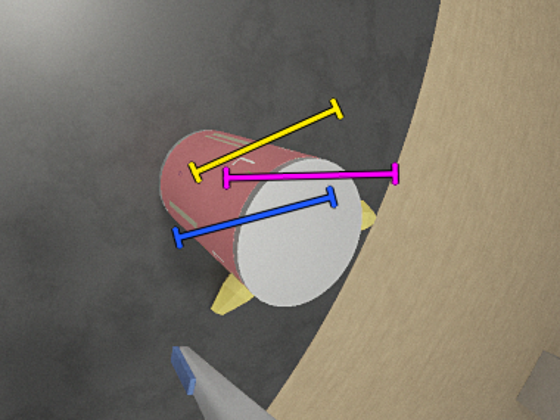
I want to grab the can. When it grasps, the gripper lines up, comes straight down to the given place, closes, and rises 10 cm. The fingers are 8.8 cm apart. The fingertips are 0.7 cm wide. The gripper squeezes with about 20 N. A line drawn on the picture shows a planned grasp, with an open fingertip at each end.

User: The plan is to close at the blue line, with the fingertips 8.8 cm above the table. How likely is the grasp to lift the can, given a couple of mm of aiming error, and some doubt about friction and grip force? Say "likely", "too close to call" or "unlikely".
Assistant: likely
